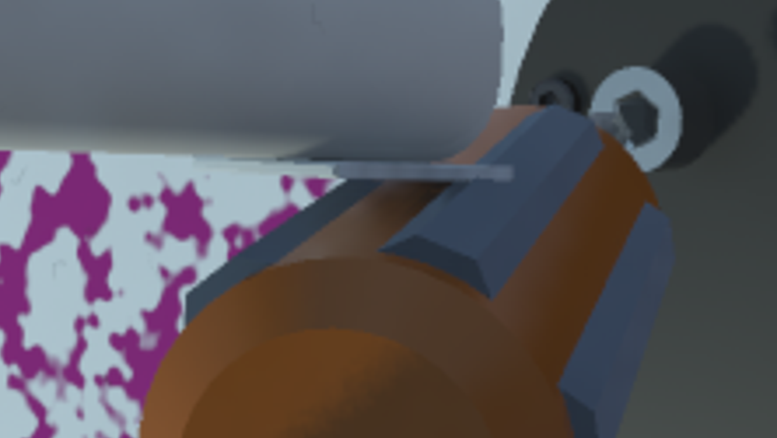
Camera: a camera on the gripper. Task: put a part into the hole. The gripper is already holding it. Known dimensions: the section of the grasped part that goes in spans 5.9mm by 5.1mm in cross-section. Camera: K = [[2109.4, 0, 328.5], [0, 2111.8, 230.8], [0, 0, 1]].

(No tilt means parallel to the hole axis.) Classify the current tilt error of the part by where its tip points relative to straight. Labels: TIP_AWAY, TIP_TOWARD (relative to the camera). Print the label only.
TIP_AWAY
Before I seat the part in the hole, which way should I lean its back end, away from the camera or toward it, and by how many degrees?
Away from the camera, by 25.7 degrees.
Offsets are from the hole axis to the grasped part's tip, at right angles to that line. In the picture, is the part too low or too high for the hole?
It's too low in the picture.
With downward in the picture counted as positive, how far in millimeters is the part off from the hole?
+1.4 mm
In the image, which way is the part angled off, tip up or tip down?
Tip up
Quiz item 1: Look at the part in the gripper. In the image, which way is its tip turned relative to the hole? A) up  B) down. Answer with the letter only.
A
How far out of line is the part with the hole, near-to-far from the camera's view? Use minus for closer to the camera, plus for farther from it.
-2.0 mm
